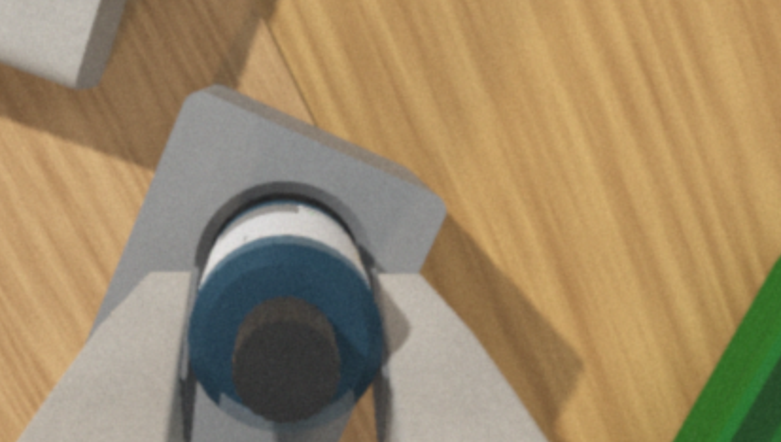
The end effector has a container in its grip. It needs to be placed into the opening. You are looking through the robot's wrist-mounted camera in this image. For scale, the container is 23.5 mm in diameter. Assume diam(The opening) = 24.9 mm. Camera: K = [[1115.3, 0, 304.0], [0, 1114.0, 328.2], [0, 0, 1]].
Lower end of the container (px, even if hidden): (284, 274)
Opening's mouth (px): (284, 271)
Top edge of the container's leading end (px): (284, 212)
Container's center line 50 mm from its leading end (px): (285, 358)
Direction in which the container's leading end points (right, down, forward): [-0.02, -0.24, 0.97]
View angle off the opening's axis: 11 deg
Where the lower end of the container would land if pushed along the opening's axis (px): (284, 269)
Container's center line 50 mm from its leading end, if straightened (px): (283, 358)
